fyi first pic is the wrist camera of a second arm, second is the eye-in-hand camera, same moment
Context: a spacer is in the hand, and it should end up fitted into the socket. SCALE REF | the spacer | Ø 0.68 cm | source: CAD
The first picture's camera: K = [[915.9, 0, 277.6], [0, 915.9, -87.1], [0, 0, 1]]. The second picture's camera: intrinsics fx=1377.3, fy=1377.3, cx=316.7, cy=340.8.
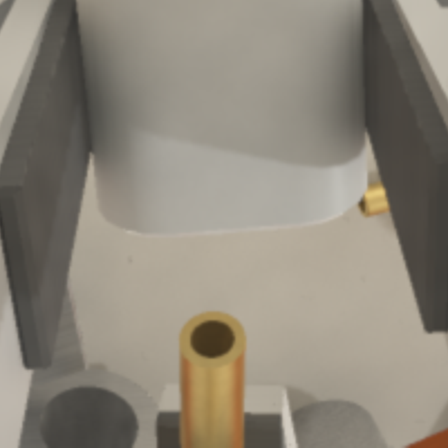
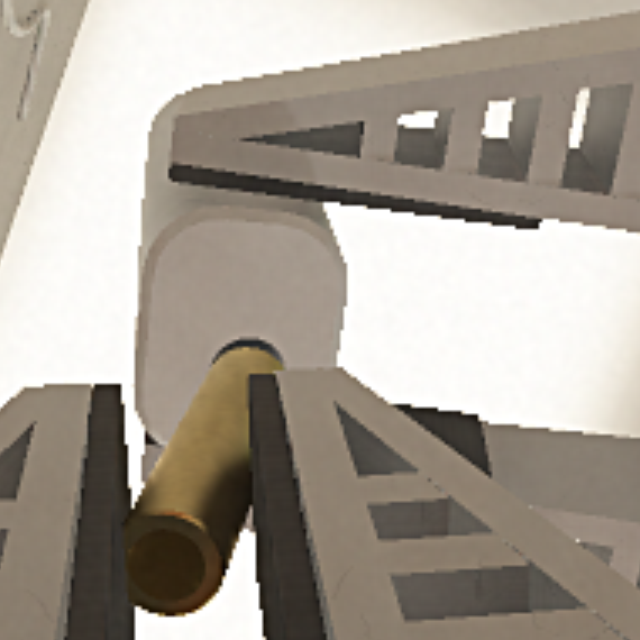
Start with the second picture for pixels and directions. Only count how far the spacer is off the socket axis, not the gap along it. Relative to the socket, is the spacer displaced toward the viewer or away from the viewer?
Toward the viewer
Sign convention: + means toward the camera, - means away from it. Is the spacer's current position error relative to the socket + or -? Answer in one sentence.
The error is +.
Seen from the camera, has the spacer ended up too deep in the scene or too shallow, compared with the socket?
Too shallow
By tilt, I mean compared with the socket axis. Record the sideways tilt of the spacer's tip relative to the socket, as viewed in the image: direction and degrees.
Right, 11°
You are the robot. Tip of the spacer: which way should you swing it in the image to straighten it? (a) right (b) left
b
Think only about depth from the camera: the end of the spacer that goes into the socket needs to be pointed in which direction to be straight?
Toward the camera
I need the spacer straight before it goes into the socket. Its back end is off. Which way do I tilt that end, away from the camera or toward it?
Away from the camera.
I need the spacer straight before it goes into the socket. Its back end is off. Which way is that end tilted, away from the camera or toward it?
Toward the camera.
